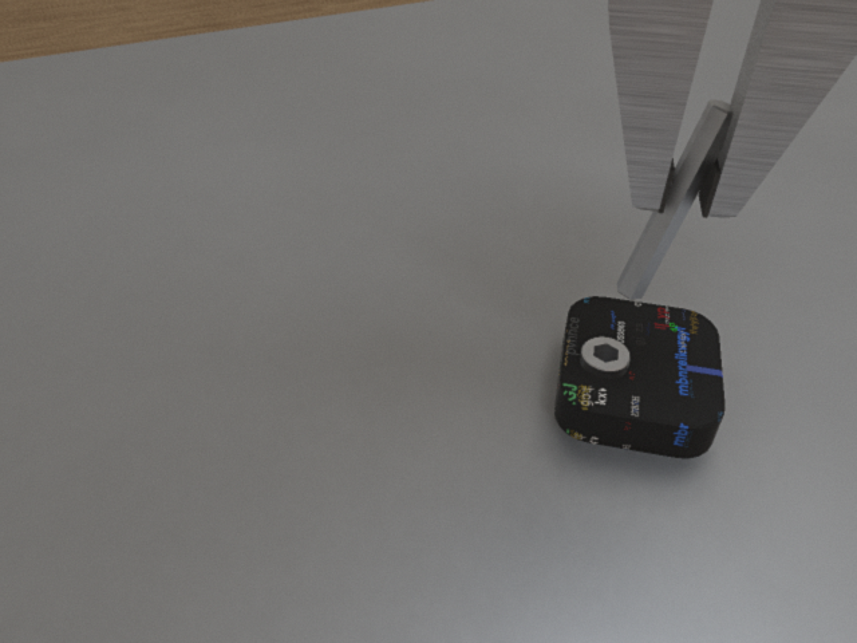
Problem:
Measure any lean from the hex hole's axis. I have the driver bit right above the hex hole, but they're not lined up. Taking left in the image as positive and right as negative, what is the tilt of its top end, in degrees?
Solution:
-12°
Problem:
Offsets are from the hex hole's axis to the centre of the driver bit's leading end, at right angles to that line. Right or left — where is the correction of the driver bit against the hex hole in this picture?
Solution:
Left
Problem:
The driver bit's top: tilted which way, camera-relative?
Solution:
Away from the camera.
